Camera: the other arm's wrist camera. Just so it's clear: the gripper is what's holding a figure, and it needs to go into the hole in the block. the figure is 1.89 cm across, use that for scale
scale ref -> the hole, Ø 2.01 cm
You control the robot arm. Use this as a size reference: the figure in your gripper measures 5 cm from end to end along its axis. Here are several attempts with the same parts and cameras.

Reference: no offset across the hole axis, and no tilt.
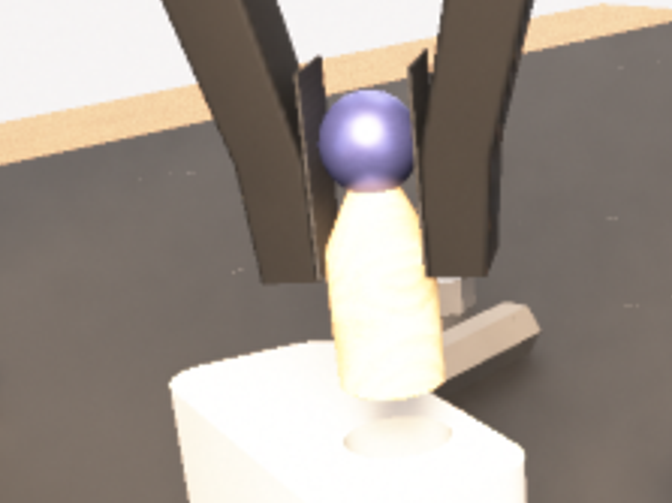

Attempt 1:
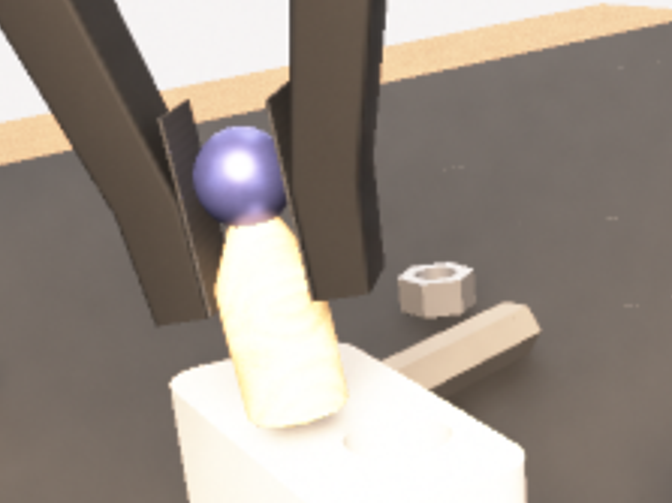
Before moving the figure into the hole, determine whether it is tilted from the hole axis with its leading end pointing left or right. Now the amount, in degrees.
right, 6.0°
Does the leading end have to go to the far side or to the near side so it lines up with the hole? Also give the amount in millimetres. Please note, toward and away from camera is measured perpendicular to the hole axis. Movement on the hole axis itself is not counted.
near side, 4.9 mm
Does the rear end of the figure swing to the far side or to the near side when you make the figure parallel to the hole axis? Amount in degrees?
near side, 2.1°
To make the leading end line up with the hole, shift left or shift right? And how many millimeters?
right, 17.3 mm
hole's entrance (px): (397, 437)
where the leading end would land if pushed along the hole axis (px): (302, 437)
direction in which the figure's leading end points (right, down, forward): [0.18, 0.88, 0.43]
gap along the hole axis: 5.6 mm

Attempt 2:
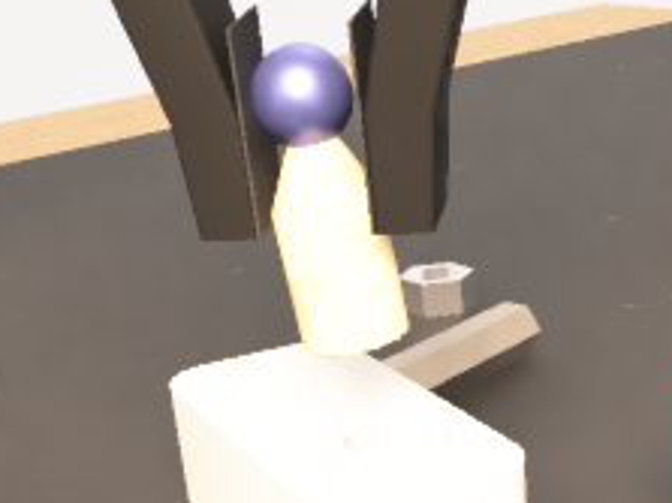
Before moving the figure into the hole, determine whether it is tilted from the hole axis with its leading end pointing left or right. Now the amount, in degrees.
right, 6.6°
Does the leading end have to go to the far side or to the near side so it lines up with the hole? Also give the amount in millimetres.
near side, 1.5 mm
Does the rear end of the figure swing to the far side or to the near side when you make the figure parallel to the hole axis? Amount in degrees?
near side, 0.8°
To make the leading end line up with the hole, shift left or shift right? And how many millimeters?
right, 5.5 mm
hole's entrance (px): (397, 437)
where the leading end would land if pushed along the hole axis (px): (367, 437)
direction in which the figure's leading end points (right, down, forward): [0.18, 0.87, 0.45]
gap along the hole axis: 18.8 mm

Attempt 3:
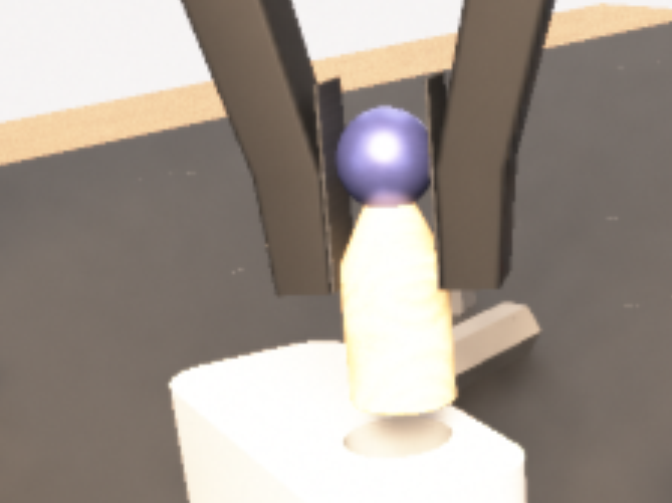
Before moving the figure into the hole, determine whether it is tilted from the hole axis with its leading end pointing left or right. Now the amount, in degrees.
left, 1.2°
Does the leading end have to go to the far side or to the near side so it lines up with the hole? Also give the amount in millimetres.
far side, 1.1 mm
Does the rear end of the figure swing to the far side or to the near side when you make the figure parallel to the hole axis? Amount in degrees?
near side, 5.1°
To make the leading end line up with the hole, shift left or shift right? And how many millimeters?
left, 1.6 mm
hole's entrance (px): (397, 437)
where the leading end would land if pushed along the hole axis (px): (407, 438)
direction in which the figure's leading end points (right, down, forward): [0.05, 0.92, 0.38]
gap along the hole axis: 7.1 mm

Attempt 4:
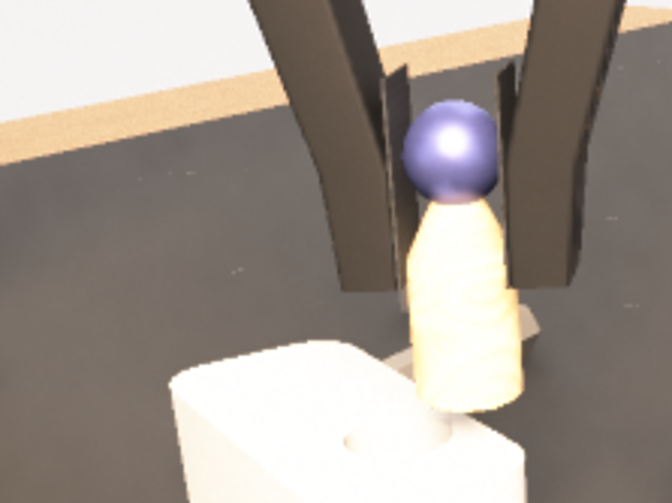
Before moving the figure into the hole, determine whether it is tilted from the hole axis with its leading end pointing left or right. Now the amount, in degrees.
left, 0.4°
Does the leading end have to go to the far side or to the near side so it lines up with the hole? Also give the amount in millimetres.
far side, 2.8 mm
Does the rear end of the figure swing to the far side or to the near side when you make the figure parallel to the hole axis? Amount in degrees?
far side, 2.1°
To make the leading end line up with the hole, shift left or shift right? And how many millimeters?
left, 13.5 mm
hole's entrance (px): (397, 437)
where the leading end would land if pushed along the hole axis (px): (472, 436)
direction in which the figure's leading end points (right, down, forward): [0.06, 0.87, 0.49]
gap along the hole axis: 8.5 mm

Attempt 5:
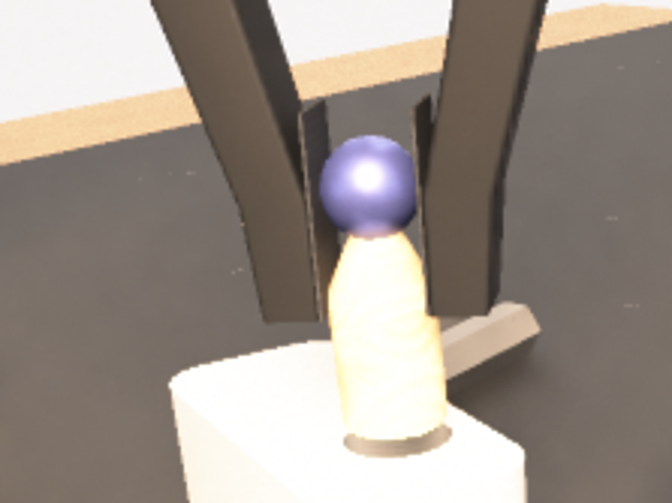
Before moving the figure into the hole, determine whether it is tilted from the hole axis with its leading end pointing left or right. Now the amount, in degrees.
right, 0.6°
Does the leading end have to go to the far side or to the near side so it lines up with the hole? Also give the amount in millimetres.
far side, 0.6 mm
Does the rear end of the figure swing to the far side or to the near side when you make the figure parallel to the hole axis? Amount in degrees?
far side, 4.1°
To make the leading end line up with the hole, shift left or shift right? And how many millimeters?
right, 0.1 mm
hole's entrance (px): (397, 437)
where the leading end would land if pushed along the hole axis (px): (397, 438)
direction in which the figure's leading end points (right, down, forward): [0.07, 0.85, 0.52]
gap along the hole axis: 3.9 mm

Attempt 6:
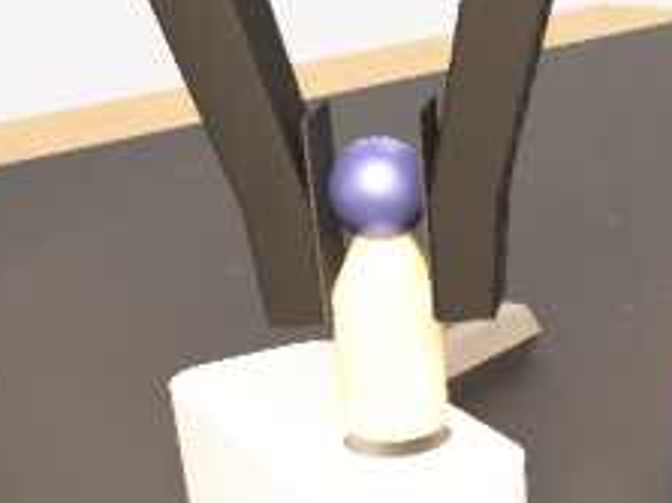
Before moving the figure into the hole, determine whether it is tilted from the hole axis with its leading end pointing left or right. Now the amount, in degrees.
left, 1.4°
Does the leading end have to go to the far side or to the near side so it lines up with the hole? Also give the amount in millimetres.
far side, 0.4 mm
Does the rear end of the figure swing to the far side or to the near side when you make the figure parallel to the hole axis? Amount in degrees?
far side, 4.1°
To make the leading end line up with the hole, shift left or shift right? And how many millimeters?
right, 0.1 mm
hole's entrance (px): (397, 437)
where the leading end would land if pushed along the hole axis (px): (397, 438)
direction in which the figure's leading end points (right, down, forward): [0.04, 0.85, 0.52]
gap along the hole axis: 3.6 mm

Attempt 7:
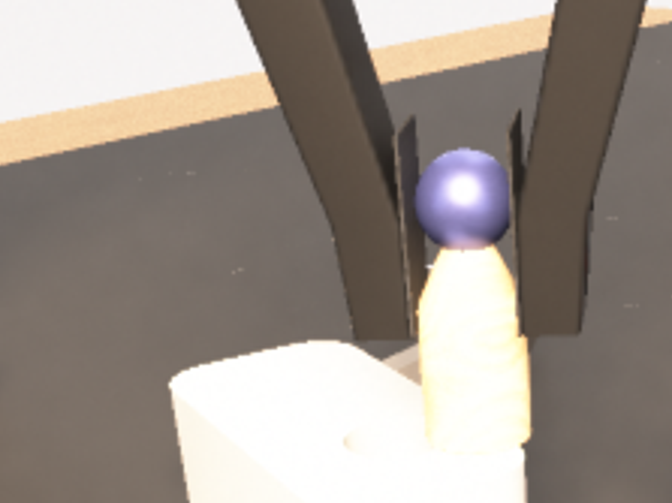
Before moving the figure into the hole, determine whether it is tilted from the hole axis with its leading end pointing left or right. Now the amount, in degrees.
left, 0.8°
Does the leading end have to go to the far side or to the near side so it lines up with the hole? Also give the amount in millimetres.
far side, 3.5 mm
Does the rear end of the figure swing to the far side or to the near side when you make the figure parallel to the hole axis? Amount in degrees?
near side, 0.4°
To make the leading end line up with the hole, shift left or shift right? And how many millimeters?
left, 14.5 mm
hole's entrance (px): (397, 437)
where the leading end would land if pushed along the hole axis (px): (478, 437)
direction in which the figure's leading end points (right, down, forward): [0.06, 0.89, 0.45]
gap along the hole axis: 0.3 mm
